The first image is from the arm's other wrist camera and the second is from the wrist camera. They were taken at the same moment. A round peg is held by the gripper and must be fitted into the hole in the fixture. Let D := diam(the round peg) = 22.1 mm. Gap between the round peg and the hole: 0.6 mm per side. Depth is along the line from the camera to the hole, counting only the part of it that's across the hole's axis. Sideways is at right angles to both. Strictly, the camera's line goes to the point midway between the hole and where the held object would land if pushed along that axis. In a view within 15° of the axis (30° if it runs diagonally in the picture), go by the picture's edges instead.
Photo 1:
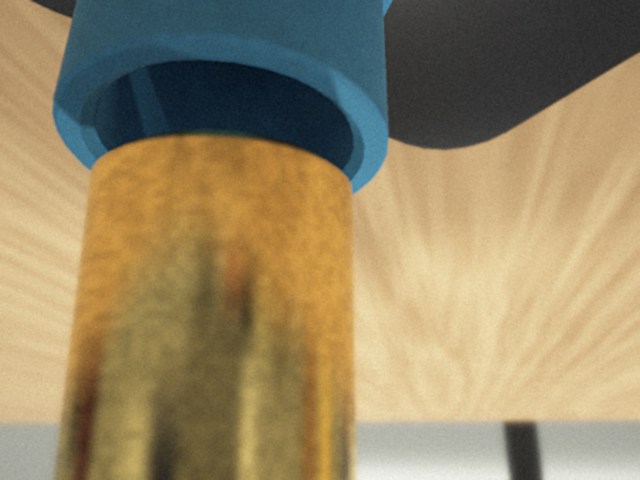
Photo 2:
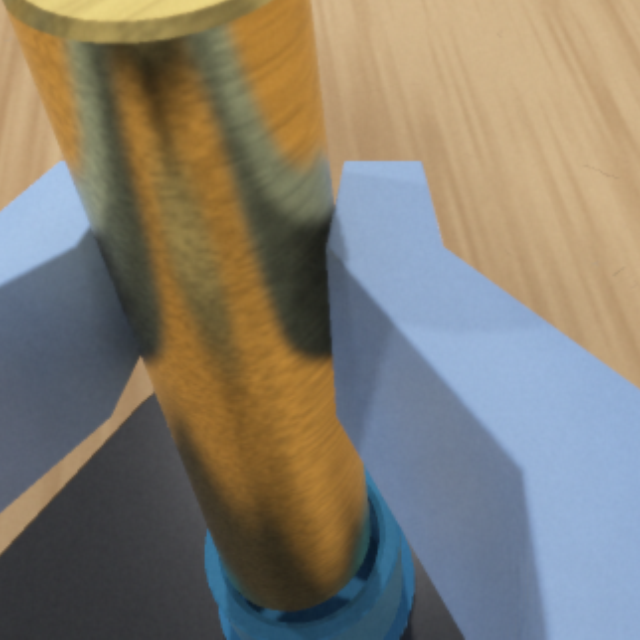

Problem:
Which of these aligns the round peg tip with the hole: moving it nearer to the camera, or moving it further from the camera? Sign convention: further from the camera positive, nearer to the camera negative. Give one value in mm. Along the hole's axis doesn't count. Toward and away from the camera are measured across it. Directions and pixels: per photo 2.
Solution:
0.6
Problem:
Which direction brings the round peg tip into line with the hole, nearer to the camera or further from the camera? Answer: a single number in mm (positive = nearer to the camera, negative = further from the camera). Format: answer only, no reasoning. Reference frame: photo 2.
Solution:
-0.6
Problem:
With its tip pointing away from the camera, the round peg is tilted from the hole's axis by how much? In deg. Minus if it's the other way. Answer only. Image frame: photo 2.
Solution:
-6.4
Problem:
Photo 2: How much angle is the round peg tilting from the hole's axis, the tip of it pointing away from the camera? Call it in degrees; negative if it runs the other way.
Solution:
-6.4
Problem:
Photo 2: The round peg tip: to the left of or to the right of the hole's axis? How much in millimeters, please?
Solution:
Left, 0.7 mm
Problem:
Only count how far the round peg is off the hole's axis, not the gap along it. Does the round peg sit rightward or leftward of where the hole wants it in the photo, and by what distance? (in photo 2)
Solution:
Leftward, 0.7 mm
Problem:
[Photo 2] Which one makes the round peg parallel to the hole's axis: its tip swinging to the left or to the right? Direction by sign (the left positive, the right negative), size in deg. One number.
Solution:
-2.3
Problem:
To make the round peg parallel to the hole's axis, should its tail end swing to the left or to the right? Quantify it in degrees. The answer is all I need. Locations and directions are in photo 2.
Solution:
Left, 2.3°
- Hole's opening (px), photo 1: x=227, y=154
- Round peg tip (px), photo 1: x=226, y=182
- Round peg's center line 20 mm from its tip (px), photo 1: x=214, y=421
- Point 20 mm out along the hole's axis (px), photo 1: x=207, y=375
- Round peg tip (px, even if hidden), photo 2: x=296, y=535
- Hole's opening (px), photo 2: x=302, y=536
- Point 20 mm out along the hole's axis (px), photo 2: x=286, y=486
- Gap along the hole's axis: 3.4 mm
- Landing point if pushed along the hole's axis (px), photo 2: x=299, y=542
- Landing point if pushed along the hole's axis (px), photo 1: x=229, y=148
